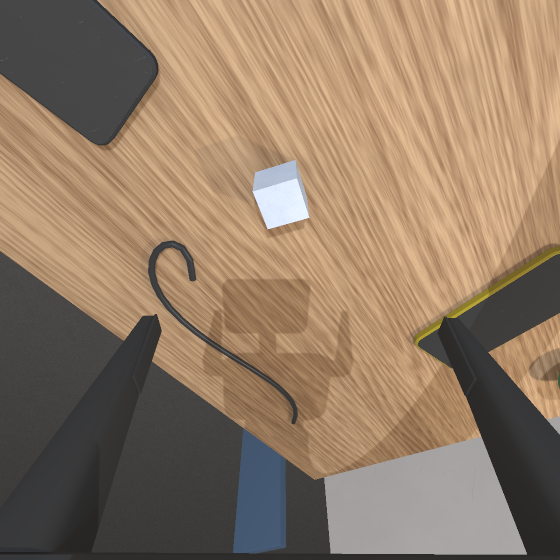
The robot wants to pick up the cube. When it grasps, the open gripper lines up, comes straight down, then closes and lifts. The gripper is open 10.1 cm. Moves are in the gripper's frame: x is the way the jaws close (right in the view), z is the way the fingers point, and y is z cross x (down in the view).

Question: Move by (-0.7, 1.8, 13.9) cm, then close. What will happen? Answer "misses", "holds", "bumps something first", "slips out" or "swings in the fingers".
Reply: holds
